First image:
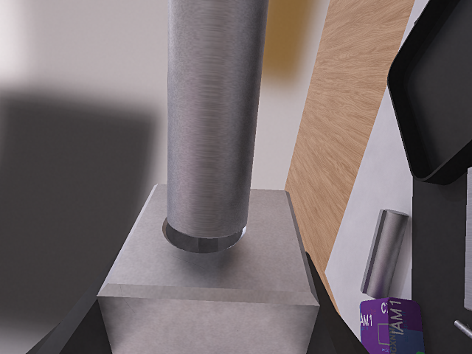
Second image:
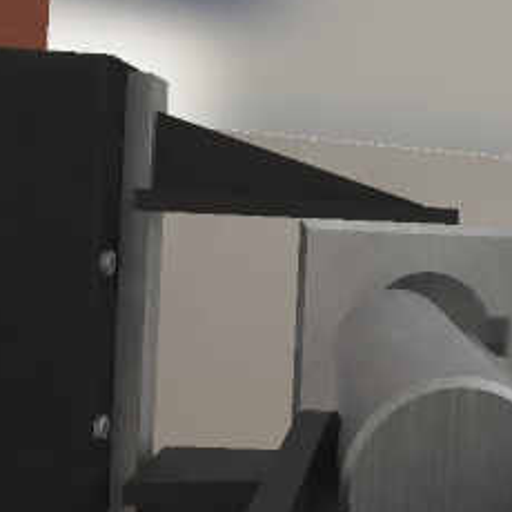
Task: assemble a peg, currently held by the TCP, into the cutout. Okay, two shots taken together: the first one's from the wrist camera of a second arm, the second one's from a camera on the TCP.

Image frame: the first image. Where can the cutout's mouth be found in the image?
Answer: (204, 224)

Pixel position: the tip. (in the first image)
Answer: (207, 220)

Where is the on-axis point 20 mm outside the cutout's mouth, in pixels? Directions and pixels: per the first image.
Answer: (204, 170)

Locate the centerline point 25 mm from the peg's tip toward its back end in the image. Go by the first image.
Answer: (211, 137)

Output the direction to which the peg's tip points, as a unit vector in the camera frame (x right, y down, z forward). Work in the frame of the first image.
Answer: [-0.08, 0.94, 0.32]

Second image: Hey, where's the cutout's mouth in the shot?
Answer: (427, 336)

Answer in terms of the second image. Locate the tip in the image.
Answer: (393, 346)

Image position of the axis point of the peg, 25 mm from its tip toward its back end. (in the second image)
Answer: (403, 369)

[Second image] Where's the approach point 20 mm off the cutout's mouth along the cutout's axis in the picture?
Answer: (418, 349)

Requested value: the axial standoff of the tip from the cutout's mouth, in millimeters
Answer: 6 mm

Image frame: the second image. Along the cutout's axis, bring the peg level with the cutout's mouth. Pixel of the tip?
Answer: (397, 342)

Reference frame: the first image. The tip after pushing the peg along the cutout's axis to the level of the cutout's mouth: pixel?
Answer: (207, 237)

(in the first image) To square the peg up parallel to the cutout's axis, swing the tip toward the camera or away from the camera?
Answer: away

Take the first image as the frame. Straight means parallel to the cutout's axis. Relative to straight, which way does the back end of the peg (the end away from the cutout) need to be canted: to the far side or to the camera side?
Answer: Camera side

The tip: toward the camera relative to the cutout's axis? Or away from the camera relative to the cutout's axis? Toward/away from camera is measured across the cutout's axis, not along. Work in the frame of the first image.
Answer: toward

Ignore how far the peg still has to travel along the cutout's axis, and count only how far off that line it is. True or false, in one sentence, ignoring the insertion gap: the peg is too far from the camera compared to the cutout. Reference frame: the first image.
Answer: False, it is not too far from the camera.

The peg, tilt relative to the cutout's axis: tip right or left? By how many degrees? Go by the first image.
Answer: left, 3°

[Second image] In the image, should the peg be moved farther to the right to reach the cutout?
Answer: Yes

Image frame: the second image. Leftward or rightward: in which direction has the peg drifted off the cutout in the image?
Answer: Leftward
